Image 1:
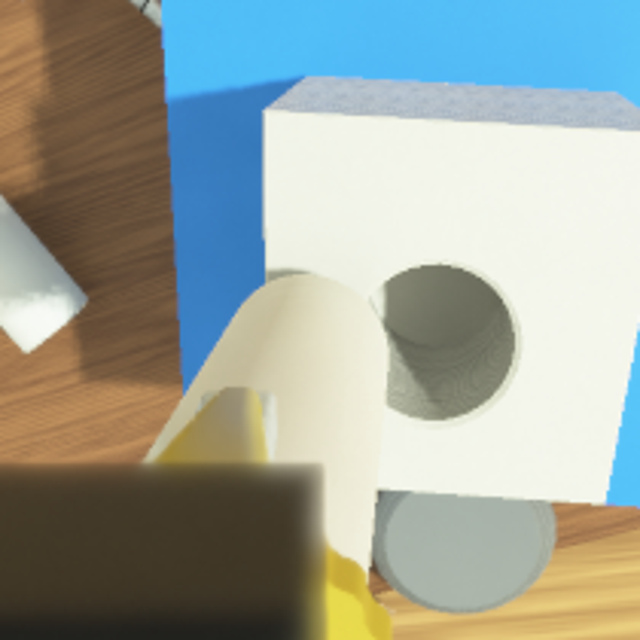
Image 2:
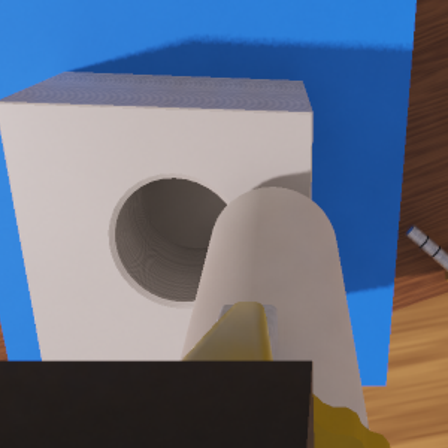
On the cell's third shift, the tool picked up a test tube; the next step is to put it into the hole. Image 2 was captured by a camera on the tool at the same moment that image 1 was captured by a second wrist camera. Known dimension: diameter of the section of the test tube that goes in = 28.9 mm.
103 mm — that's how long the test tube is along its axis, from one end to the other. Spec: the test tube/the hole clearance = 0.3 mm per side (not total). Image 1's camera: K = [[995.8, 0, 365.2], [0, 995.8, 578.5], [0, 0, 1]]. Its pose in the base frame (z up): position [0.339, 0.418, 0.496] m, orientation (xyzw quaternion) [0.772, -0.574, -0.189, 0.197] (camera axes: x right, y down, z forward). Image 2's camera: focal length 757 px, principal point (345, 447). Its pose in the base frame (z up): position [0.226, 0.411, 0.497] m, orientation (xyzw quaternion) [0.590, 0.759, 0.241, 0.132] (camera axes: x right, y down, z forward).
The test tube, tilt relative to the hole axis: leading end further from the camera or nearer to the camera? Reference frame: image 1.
Further
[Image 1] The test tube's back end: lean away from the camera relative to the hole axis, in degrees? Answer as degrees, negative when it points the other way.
-2
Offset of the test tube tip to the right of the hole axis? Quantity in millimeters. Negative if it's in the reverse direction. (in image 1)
-22.0
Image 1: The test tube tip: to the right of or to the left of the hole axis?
Left
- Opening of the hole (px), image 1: (434, 348)
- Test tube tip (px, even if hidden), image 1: (308, 355)
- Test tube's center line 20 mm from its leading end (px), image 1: (295, 392)
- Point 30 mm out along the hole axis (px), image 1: (432, 410)
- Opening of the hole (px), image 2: (178, 244)
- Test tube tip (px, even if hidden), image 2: (274, 249)
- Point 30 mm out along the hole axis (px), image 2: (163, 287)
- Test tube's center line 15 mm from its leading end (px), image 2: (273, 273)
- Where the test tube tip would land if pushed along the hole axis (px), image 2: (274, 242)
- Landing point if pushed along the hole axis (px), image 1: (311, 344)
